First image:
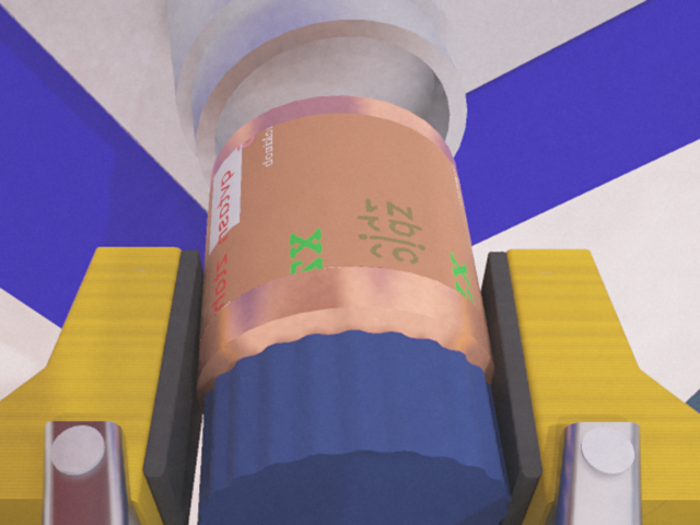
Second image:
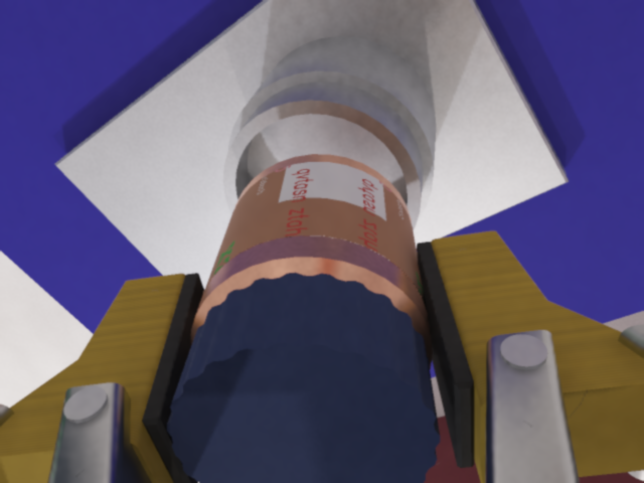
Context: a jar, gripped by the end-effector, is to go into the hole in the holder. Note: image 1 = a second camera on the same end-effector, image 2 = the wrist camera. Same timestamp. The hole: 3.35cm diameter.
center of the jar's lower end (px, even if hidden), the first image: (333, 180)
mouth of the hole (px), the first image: (334, 139)
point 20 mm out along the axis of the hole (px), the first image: (364, 243)
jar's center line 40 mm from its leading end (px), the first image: (351, 463)
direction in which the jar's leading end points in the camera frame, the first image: [-0.06, -0.78, 0.62]
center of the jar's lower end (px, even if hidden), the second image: (321, 232)
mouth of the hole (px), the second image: (319, 196)
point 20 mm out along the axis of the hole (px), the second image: (297, 258)
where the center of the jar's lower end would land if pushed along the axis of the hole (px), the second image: (331, 203)
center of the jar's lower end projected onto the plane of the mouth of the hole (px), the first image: (320, 132)

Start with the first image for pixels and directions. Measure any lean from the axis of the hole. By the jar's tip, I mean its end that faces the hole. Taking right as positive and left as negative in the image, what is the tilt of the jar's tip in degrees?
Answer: 8°

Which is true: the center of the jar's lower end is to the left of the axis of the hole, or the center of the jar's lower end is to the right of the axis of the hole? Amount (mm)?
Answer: left, 2 mm

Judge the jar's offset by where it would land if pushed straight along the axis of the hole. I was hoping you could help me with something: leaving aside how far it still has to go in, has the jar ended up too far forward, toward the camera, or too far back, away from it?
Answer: forward
